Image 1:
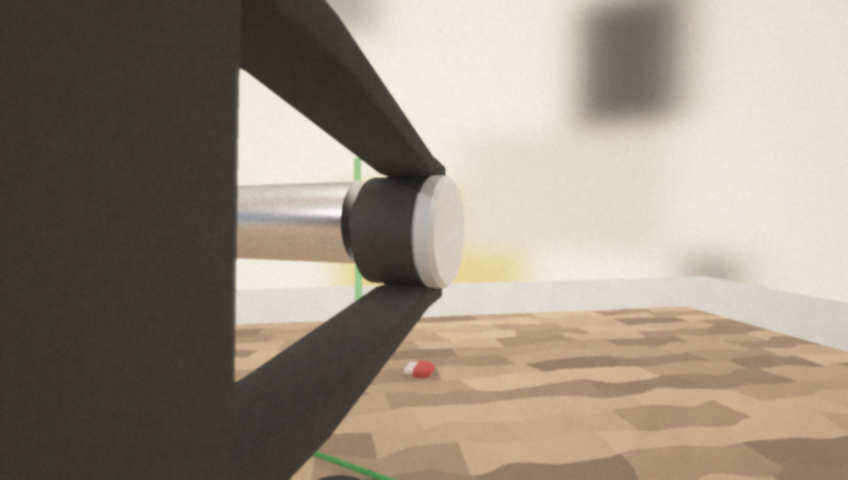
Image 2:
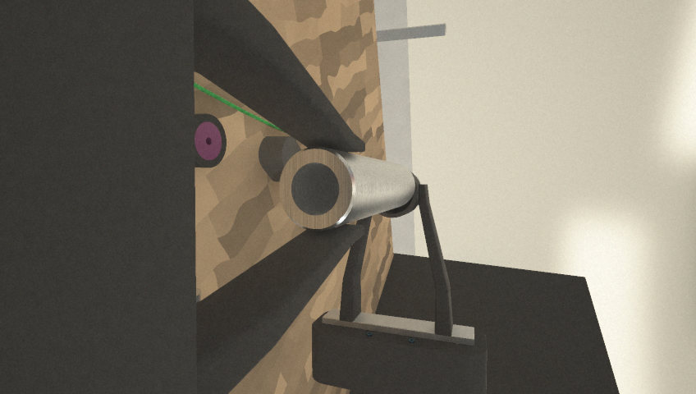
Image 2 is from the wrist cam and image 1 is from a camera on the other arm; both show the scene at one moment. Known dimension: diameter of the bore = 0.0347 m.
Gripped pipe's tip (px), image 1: (361,222)
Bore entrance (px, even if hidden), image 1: (377,230)
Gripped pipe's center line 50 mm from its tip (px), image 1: (262,222)
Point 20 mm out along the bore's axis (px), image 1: (333,229)
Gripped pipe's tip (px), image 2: (392,185)
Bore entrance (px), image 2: (391,192)
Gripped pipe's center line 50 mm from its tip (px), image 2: (374,186)
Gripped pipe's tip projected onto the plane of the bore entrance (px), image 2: (395,185)
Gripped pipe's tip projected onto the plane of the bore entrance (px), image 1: (383,223)
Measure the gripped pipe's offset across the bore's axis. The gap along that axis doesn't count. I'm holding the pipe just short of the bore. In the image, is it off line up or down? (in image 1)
up
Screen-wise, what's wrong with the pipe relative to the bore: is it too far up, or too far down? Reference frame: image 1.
It's too far up on the screen.
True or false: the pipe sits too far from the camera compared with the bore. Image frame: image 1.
True
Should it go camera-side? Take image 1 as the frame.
Yes.
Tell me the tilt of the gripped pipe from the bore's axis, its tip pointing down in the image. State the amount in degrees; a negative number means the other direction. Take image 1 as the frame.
-1
